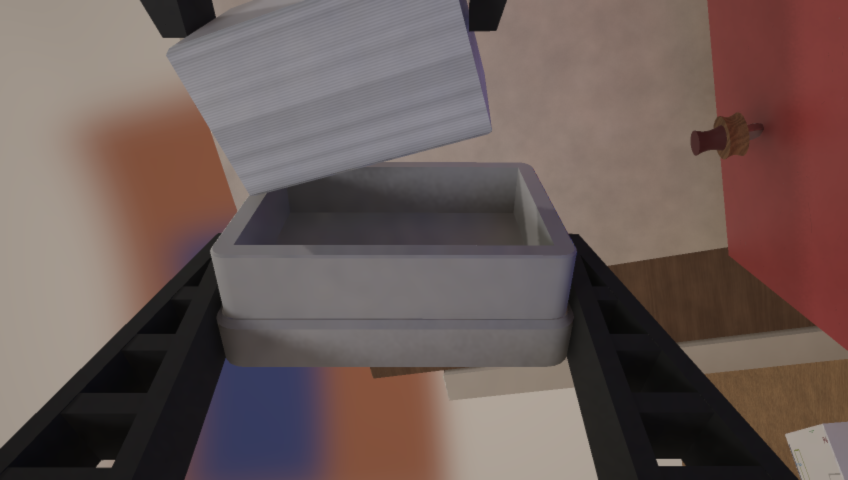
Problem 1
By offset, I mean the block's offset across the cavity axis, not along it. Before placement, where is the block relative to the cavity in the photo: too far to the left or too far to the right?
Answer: It's too far to the left.

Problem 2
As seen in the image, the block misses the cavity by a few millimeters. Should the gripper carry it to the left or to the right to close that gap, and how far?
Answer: To the right, 4.2 mm

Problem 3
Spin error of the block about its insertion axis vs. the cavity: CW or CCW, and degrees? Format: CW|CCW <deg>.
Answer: CW 5

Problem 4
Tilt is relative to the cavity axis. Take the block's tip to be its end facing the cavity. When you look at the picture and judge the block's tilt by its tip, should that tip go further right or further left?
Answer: The tip should go further left.

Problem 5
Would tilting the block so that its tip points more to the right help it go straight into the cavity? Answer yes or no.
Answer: no

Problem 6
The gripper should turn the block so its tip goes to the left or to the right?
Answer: So the tip goes to the left.

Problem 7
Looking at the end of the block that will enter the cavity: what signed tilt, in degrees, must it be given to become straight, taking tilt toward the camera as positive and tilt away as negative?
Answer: 5°

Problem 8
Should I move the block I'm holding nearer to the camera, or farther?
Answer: I should move it nearer.

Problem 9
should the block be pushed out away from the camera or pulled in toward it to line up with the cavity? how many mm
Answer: pulled in toward the camera, 9.1 mm

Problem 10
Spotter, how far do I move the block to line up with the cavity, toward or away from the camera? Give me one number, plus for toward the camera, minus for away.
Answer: +9.1 mm
